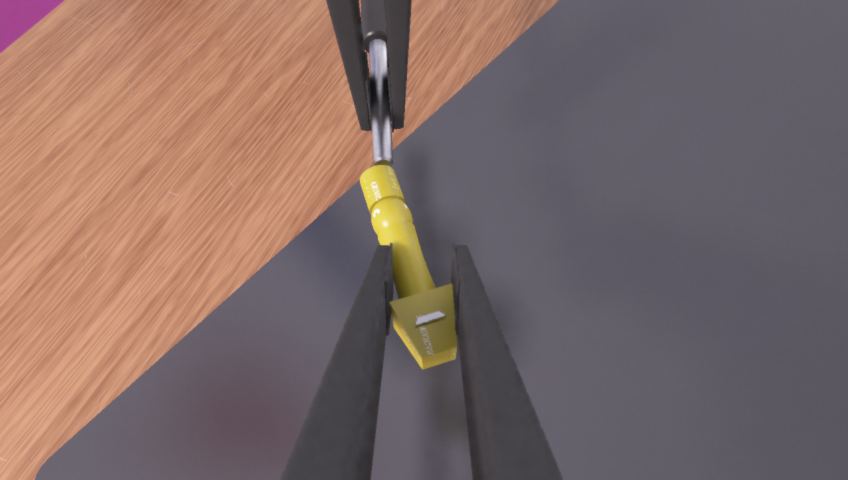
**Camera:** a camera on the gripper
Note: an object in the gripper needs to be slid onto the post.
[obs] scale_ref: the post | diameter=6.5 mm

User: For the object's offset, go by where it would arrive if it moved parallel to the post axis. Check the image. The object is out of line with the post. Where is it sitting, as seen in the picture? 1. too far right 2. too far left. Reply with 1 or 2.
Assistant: 2
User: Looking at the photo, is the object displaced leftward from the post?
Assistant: Yes
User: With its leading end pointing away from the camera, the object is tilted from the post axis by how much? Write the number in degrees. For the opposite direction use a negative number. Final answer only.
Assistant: 5.8
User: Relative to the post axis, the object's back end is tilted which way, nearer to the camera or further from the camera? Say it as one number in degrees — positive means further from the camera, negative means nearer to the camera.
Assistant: -5.8
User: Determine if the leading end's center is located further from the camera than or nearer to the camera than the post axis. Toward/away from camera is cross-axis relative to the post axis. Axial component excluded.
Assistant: further
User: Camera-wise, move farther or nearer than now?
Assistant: Nearer
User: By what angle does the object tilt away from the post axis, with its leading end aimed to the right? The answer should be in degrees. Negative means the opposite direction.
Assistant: -13.3
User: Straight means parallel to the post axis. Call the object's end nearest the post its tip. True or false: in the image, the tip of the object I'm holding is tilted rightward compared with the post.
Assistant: False
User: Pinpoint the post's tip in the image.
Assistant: (383, 164)
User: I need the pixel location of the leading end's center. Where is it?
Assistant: (377, 176)
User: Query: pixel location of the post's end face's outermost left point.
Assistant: (375, 164)
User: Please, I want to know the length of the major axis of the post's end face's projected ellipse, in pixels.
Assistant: 16 px
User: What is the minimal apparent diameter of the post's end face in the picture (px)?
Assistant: 9 px
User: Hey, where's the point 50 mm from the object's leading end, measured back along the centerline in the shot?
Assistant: (425, 319)
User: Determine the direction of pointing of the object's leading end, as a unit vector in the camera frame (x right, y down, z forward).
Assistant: [-0.31, -0.82, 0.48]
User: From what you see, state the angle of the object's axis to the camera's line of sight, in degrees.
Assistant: 52.5°
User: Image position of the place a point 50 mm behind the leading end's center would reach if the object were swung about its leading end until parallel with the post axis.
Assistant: (383, 332)
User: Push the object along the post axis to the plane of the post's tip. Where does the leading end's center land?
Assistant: (376, 167)
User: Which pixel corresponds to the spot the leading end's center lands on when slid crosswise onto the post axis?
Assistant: (383, 173)
